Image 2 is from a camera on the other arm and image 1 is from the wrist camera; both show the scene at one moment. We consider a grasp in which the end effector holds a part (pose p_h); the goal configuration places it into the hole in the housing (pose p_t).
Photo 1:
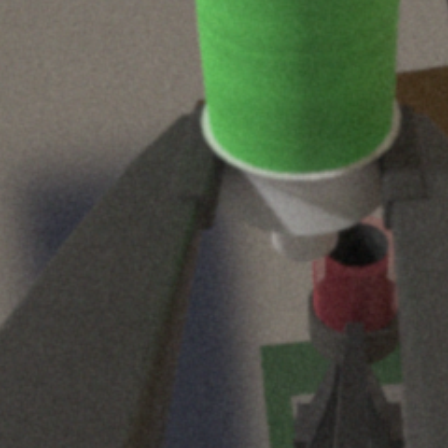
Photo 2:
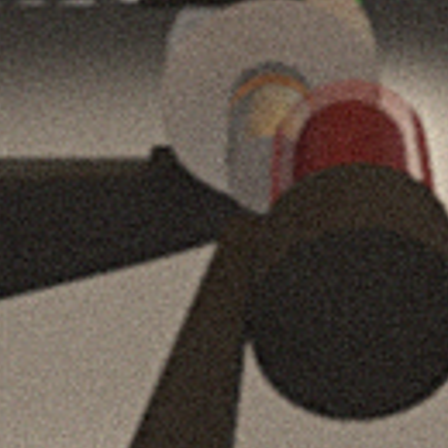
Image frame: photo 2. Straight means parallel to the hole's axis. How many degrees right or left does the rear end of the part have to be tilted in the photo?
2° right.
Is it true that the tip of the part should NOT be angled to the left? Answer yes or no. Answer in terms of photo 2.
no
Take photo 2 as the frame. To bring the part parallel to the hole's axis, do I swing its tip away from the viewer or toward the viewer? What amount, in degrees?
1° toward
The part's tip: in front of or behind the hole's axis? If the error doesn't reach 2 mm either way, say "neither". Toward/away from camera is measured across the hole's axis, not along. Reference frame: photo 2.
behind
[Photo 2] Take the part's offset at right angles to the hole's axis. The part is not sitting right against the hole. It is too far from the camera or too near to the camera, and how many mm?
Too far from the camera, by 10.9 mm.
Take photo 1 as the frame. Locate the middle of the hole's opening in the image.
(357, 244)
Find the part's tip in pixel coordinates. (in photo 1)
(304, 238)
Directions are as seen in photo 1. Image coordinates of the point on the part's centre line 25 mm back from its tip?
(301, 142)
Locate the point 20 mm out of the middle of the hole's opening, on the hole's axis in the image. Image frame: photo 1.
(358, 175)
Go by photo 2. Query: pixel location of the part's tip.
(271, 174)
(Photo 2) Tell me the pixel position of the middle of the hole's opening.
(350, 151)
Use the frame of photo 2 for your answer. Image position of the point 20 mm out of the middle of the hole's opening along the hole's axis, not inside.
(345, 71)
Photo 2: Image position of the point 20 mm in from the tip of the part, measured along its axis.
(271, 96)
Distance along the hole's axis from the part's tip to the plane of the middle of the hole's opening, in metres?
0.0121 m
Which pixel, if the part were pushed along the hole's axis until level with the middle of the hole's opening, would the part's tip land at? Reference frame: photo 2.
(269, 229)
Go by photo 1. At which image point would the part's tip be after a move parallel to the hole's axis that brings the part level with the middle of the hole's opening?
(306, 278)
